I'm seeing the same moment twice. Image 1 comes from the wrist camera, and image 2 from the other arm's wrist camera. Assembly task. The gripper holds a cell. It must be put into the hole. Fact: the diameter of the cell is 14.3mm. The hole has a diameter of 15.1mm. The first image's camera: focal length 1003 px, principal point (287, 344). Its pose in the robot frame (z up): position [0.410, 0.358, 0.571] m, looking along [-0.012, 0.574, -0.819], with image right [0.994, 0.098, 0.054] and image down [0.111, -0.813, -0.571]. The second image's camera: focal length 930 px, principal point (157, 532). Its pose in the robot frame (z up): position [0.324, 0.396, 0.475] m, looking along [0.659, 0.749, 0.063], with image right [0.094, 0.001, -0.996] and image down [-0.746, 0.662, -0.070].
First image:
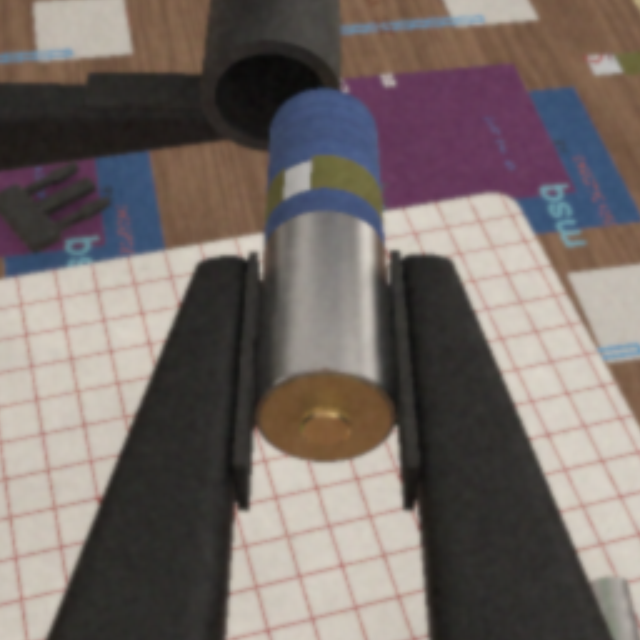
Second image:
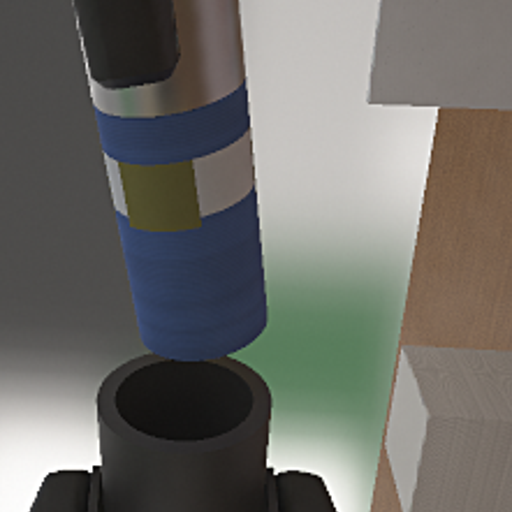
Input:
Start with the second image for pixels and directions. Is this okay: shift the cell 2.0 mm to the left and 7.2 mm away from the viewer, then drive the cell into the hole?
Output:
No. That move goes the wrong way. Tilt the cell's back end 8.6° to the right, pivoting on its tip. Shift the cell 2.0 mm to the left and 7.2 mm toward the viewer. Then push it straight in.
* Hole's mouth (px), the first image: (270, 99)
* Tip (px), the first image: (323, 134)
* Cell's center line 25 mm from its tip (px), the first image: (324, 256)
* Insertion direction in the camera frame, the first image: [0.02, -0.81, 0.59]
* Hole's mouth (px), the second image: (184, 397)
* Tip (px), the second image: (203, 326)
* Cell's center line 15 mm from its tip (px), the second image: (185, 197)
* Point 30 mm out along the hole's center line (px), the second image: (186, 115)
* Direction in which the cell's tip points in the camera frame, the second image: [0.16, 0.71, 0.68]
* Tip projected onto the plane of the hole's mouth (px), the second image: (203, 361)
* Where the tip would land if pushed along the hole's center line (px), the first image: (323, 111)
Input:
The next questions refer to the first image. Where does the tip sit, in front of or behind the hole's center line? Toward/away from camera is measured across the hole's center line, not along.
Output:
Behind
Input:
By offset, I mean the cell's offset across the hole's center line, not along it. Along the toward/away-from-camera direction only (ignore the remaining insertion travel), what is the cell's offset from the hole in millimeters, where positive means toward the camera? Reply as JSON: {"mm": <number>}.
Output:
{"mm": -1.9}
